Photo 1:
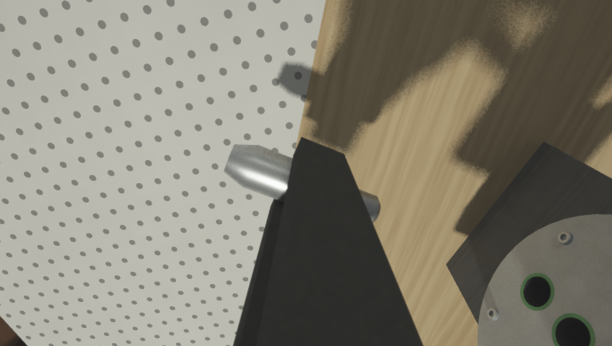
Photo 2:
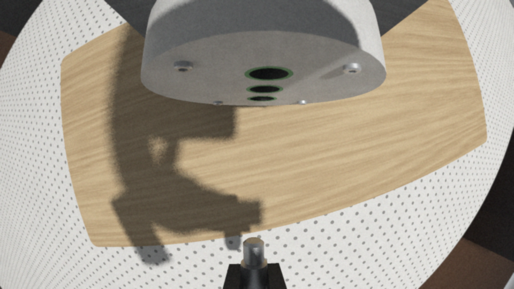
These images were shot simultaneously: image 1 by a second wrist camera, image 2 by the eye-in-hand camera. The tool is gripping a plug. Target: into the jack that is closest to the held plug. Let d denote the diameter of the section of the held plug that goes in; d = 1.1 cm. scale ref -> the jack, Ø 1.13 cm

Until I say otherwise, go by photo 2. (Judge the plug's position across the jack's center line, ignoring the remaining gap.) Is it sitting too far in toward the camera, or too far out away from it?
Too far out away from it

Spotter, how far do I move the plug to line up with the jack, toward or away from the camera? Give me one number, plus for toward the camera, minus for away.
+2.2 mm

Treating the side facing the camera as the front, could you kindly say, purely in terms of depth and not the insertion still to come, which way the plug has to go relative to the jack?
Toward the front

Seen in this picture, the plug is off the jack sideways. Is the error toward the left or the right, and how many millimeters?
Toward the left, 4.5 mm

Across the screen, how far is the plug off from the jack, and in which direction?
4.5 mm to the left
